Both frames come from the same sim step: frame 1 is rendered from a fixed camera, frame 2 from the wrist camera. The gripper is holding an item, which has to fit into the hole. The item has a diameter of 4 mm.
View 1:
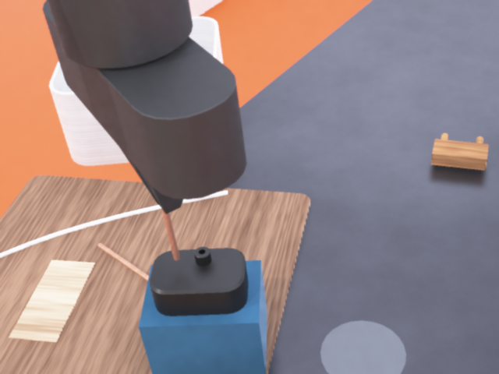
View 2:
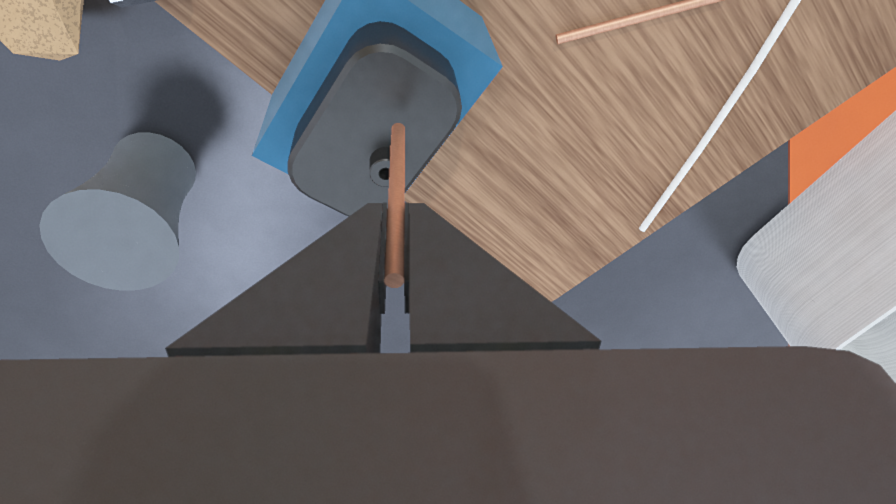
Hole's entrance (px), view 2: (385, 173)
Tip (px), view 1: (176, 258)
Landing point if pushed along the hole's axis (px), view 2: (398, 128)
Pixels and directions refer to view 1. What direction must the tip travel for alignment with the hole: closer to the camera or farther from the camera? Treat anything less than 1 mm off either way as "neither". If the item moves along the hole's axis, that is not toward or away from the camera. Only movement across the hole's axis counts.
Farther
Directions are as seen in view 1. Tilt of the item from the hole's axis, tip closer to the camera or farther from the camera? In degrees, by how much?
Farther, 2.4°
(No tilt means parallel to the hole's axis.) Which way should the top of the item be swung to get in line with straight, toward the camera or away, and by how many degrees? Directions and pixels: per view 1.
Away from the camera, 2.4°
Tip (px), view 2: (398, 129)
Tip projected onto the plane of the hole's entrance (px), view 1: (177, 258)
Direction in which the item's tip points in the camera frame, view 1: [0.10, 0.75, 0.65]
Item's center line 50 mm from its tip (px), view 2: (395, 225)
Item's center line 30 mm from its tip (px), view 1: (168, 223)
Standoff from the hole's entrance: 0.5 mm
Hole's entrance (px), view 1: (202, 251)
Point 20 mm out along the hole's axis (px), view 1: (197, 228)
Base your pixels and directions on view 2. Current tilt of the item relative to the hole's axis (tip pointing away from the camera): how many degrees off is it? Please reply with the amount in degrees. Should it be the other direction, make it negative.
1.5
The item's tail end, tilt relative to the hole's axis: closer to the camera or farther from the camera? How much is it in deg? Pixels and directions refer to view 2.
Closer, 1.5°
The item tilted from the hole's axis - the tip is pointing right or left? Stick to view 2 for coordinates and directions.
Right
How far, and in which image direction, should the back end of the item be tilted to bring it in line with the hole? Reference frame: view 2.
2.0° to the right
